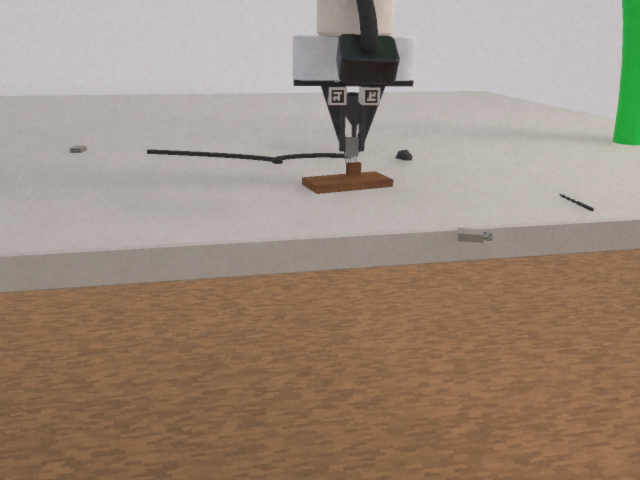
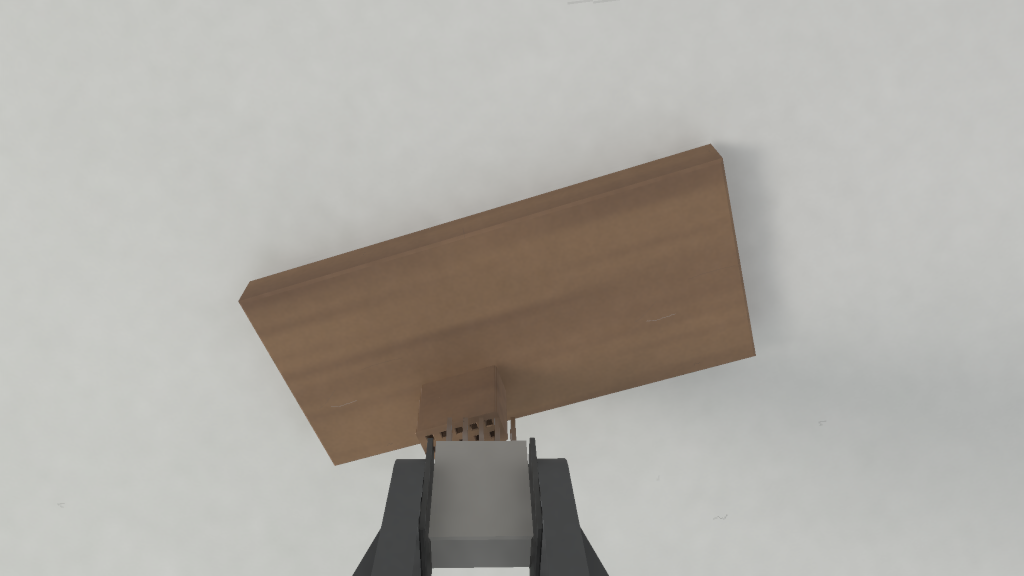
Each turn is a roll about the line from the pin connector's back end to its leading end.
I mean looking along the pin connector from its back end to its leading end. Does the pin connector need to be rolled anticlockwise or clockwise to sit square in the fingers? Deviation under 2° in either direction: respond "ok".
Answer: ok
